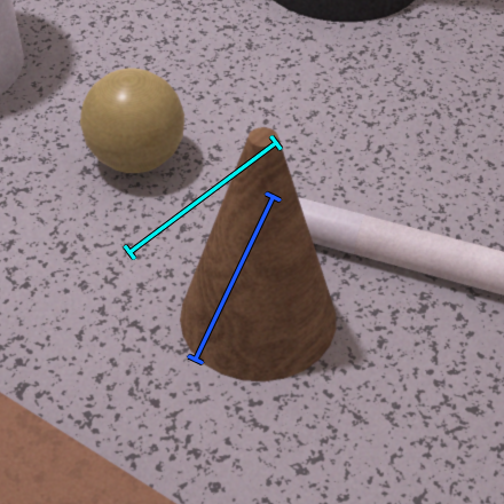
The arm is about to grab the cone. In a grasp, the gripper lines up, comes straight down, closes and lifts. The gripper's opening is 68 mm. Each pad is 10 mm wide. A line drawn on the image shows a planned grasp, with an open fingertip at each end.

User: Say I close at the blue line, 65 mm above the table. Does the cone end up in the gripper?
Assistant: No
